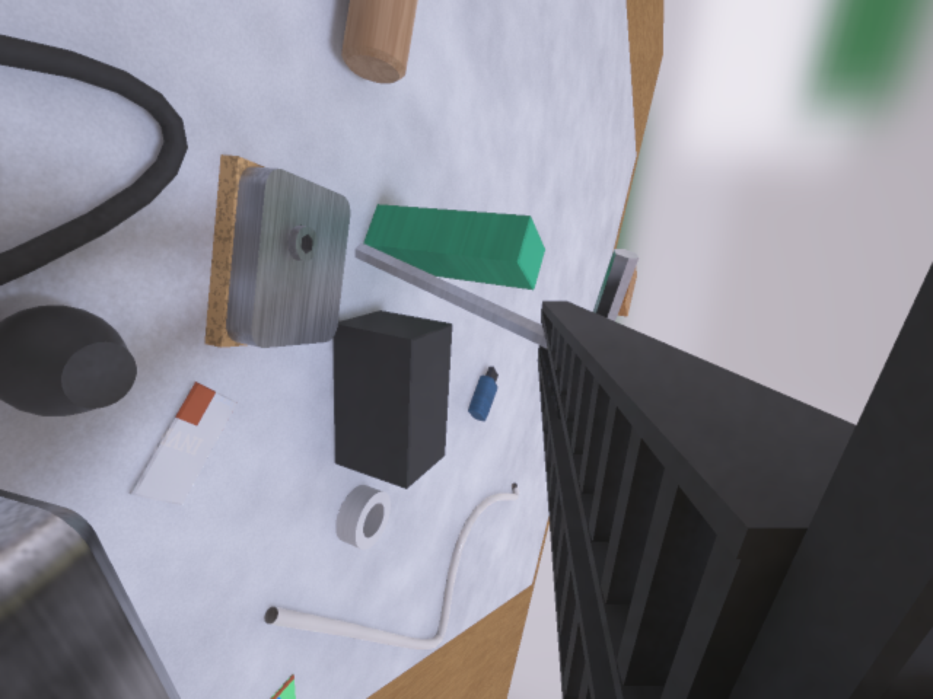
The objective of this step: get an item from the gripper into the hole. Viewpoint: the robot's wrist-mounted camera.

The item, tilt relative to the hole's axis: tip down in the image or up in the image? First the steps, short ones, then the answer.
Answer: Tip at (360, 250)
50 mm back along its center line: (501, 316)
If it were straight, that would be at (523, 272)
The difference has a component of 44.9 px down in the image
At about 3.84 px/mm, that's 44.9 / 3.84 = 11.7 mm
Its tail end leans asin(11.7 / 50) = 14° that way, so its tip points up in the image
So: up

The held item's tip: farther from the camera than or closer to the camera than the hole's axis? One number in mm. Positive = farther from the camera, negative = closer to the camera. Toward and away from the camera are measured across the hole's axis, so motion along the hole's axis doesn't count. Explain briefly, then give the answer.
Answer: Tip at (360, 250), hole at (307, 244)
Gap along the axis ≈ 18.7 mm
Pushed straight in, it lands at (306, 243)
Its miss has a component of 0.3 px closer to the camera
Scale that way ≈ 2.02 px/mm
Offset = 0.3 / 2.02 = 0.1 mm
So: -0.1

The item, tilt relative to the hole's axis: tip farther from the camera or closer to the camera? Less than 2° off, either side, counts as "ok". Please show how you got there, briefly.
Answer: If it were straight, the item would be seen about 60° from end-on
It's seen about 50° from end-on
Its tail end leans 60 - 50 = 10° closer to the camera, so its tip points farther from the camera
So: farther

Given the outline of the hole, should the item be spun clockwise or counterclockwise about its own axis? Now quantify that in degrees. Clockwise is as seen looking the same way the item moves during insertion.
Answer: Hard to tell from this view: somewhere between 32° clockwise and 1° clockwise. A closer look or another angle would help.

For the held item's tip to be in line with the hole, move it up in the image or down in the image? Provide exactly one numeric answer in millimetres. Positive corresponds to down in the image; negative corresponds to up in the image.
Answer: 0.0
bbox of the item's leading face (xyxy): [354, 242, 365, 259]
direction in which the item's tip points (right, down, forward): [-0.81, -0.42, 0.41]
